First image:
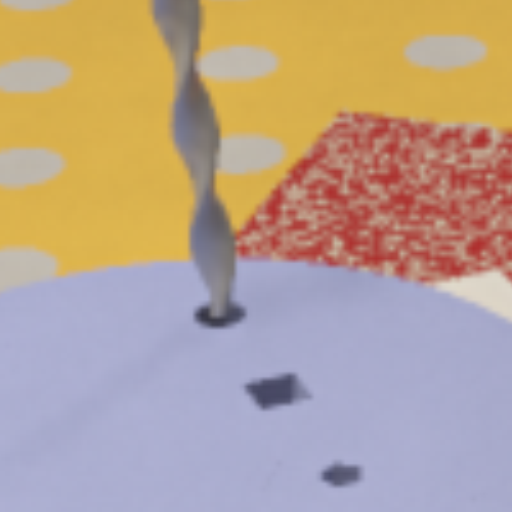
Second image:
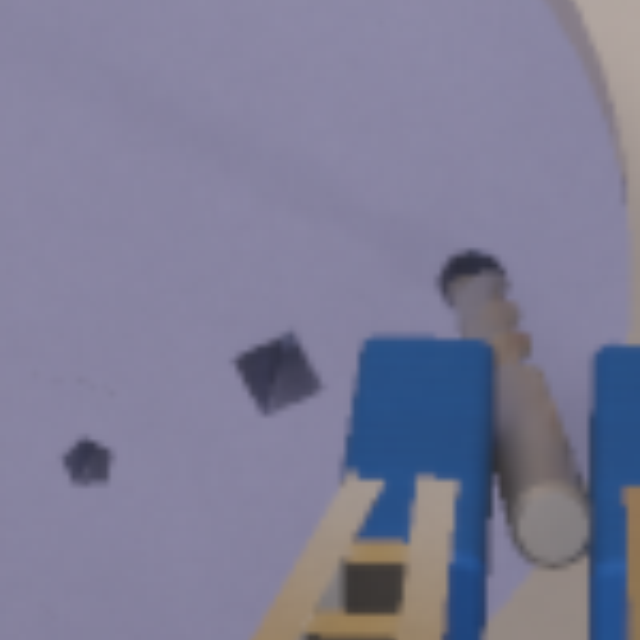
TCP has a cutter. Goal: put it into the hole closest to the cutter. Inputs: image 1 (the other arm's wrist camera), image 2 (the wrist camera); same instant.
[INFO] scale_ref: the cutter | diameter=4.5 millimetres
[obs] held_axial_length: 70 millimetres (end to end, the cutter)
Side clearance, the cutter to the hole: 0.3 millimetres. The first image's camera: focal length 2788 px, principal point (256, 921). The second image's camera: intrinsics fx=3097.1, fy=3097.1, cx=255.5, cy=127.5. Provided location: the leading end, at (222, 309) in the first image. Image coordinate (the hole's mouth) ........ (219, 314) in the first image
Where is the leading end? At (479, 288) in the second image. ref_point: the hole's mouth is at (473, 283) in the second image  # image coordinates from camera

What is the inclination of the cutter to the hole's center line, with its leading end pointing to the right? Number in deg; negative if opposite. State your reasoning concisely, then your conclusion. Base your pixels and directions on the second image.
Leading end at (479, 288)
50 mm back along its center line: (526, 441)
If it were straight, that would be at (454, 521)
The difference has a component of 62.8 px to the right
At about 17.46 px/mm, that's 62.8 / 17.46 = 3.6 mm
Its rear end leans asin(3.6 / 50) = 4° that way, so its leading end points to the left
So: -4
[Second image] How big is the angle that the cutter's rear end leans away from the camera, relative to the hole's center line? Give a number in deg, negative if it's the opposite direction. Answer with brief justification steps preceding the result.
If it were straight, the cutter would be seen about 16° from end-on
It's seen about 11° from end-on
Its rear end leans 16 - 11 = 5° nearer to the camera, so its leading end points further from the camera
So: -5
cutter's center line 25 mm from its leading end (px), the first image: (183, 52)
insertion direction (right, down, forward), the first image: [0.05, 0.76, 0.65]
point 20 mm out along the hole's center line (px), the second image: (464, 363)
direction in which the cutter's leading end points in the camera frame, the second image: [0.02, -0.12, 0.99]
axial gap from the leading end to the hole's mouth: 0.3 mm
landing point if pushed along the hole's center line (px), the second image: (479, 286)
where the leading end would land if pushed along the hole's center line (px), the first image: (222, 312)
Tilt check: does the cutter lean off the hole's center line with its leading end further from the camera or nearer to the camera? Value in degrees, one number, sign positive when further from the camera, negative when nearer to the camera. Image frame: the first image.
-6
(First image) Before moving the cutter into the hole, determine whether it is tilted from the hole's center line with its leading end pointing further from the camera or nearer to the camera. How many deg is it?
nearer, 6 degrees
